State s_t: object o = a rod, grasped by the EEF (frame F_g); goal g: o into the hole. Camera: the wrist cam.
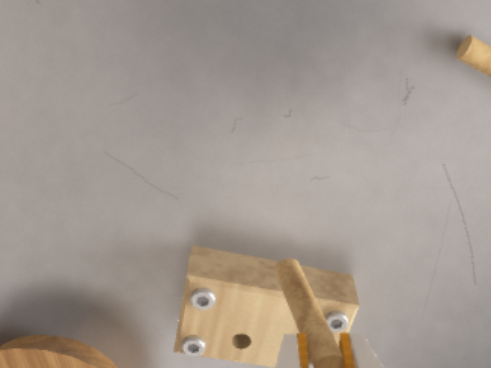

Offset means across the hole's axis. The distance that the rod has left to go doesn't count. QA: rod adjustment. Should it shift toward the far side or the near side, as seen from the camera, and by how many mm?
Far side, 41.7 mm

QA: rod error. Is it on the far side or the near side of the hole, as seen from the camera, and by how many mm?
Near side, 41.7 mm

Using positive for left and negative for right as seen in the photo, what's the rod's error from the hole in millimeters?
-11.7 mm

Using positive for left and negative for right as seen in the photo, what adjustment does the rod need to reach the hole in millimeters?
+11.7 mm

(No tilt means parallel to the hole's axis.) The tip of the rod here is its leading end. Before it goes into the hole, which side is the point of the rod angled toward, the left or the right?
It's angled toward the left.

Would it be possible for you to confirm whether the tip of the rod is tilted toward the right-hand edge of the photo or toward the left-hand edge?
It is tilted toward the left-hand edge.

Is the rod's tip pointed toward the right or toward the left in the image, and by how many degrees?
Toward the left, 11.6°
